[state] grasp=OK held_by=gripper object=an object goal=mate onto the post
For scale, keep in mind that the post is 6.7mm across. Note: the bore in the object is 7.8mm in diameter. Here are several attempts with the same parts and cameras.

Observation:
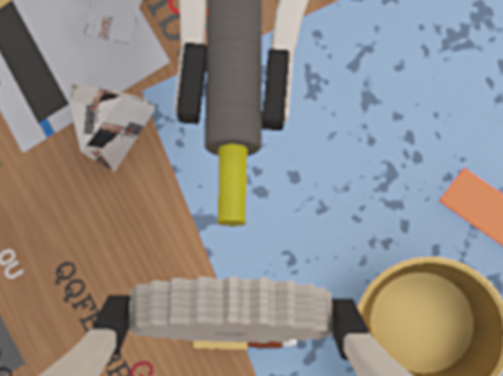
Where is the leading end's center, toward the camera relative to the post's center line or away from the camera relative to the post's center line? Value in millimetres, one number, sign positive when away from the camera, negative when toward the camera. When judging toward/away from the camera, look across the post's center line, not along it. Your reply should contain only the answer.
0
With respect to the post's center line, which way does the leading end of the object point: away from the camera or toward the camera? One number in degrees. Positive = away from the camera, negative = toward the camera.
0
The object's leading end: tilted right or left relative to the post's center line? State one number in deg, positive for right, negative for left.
0
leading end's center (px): (230, 293)
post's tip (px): (231, 223)
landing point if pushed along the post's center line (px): (231, 223)

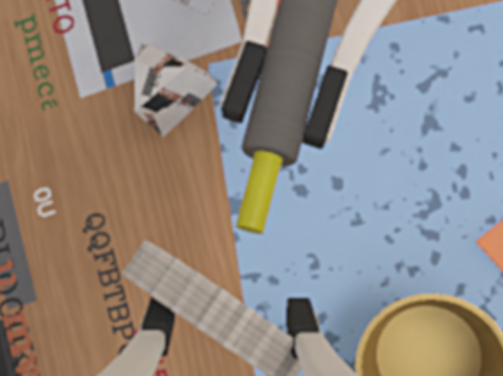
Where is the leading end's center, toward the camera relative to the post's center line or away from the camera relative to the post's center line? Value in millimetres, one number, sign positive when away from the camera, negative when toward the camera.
-1
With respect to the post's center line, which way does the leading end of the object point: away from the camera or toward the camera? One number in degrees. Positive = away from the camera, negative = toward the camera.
-4
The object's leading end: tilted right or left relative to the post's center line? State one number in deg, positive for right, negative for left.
+19
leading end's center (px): (227, 296)
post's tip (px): (249, 229)
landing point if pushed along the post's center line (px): (245, 227)

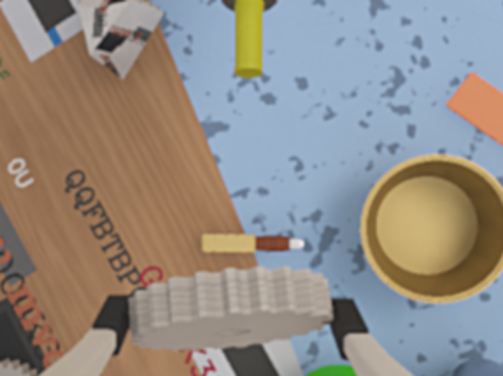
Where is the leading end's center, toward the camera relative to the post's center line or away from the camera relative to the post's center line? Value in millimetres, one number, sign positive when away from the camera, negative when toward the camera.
+3
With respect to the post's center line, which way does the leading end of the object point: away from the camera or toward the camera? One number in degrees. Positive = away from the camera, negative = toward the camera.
+8
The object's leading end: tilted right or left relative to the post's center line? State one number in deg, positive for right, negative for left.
-7
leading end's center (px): (228, 293)
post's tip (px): (248, 73)
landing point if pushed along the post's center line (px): (231, 77)

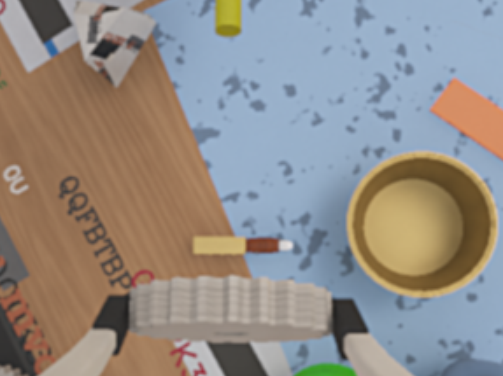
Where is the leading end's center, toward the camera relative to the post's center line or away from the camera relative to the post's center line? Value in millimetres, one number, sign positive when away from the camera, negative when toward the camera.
0
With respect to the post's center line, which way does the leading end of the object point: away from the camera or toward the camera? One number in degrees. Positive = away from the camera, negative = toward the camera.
0
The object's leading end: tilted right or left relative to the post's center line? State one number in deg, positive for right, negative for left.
0
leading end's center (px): (230, 293)
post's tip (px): (228, 31)
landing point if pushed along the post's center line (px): (234, 31)

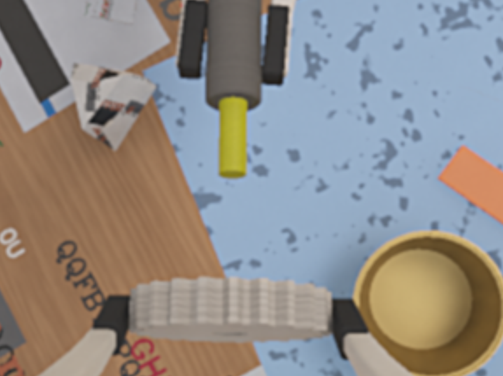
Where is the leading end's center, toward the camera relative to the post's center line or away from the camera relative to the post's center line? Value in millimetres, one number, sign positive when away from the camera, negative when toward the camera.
0
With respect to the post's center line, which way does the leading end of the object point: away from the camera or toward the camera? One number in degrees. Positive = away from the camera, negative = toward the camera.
0
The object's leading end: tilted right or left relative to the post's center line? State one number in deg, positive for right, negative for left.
0
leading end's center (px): (230, 293)
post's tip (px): (232, 174)
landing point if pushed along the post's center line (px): (232, 175)

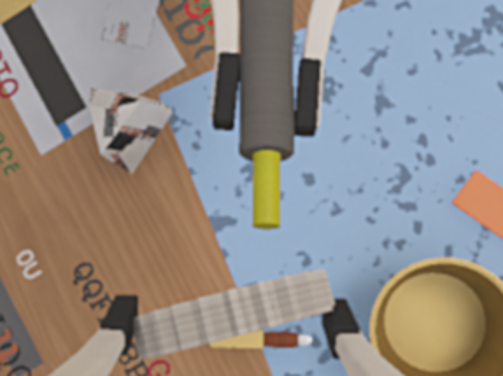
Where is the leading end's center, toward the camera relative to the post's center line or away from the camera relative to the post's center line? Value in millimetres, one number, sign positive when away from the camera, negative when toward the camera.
-7
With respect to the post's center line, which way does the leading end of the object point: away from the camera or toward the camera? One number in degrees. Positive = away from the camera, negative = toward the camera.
-6
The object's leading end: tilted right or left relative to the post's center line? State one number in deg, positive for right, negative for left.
-15
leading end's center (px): (228, 295)
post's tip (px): (266, 226)
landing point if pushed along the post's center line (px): (229, 218)

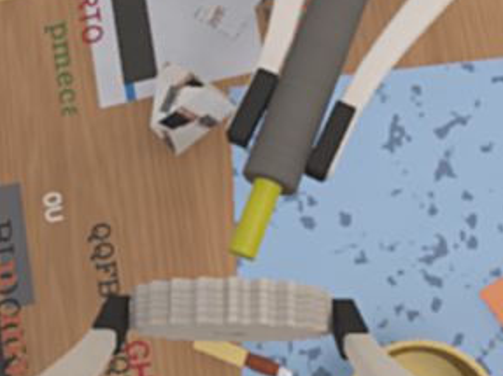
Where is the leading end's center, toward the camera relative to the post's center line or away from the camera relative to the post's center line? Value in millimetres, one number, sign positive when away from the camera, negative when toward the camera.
-1
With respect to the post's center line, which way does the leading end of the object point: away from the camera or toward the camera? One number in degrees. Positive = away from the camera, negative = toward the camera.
+1
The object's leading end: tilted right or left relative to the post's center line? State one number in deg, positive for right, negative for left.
-20
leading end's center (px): (230, 293)
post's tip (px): (241, 255)
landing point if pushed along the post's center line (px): (245, 255)

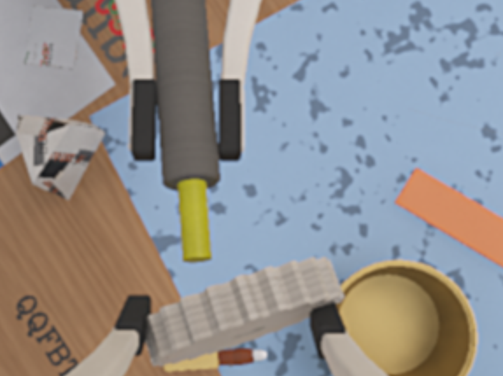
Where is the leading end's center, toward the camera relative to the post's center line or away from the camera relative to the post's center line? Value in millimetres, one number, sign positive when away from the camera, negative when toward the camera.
0
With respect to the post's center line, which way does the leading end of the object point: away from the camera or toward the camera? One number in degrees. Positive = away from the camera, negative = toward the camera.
+1
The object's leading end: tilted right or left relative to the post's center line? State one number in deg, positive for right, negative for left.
-14
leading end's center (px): (236, 294)
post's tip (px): (197, 259)
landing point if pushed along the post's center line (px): (232, 257)
